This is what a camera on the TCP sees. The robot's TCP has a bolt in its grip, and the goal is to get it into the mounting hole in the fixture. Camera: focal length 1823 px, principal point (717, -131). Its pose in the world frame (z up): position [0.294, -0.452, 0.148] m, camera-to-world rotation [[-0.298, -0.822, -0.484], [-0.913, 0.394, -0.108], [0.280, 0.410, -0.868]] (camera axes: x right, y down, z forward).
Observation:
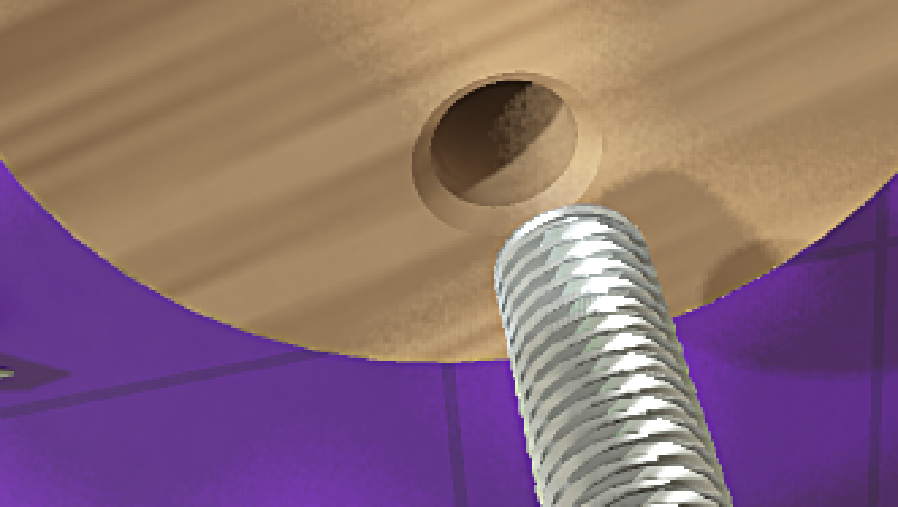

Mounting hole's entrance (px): (508, 155)
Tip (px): (570, 262)
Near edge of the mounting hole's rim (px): (487, 96)
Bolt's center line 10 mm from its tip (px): (600, 374)
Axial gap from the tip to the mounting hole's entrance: 14.9 mm
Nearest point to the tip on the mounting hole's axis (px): (551, 285)
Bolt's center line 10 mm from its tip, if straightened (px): (606, 365)
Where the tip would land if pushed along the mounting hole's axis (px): (525, 134)
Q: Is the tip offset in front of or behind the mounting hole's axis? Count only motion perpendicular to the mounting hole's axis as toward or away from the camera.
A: In front
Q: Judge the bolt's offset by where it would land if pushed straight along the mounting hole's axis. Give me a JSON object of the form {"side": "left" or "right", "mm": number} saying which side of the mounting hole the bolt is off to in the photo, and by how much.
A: {"side": "right", "mm": 1.6}
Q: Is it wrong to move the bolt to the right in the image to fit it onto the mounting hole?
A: Yes
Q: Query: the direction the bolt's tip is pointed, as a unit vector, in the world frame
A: [0.04, -0.06, -1.00]
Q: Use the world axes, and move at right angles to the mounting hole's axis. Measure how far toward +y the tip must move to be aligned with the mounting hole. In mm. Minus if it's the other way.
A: 1.7
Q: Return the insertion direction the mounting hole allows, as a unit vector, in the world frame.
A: [0.00, 0.00, -1.00]
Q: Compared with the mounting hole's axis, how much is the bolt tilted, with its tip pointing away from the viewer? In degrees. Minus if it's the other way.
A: -3
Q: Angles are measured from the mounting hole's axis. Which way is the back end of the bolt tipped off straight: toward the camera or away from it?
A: The back end is tipped away from the camera.
